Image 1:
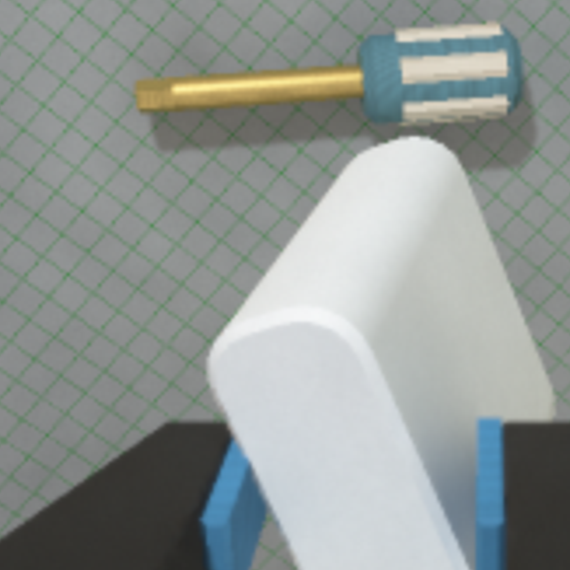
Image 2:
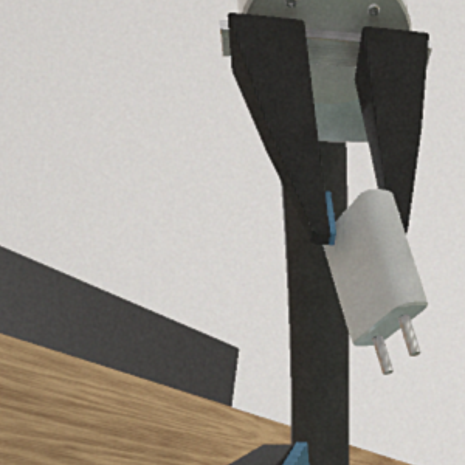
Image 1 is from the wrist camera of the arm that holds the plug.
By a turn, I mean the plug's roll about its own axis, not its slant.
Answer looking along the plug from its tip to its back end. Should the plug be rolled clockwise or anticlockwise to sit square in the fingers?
Anticlockwise
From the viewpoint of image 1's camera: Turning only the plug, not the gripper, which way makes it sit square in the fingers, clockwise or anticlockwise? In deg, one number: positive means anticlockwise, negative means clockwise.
-21.4
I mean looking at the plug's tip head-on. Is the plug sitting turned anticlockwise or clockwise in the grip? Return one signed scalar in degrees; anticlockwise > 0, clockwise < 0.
-21.4
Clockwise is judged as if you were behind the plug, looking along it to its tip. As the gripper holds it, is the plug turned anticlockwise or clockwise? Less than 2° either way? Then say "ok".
Anticlockwise
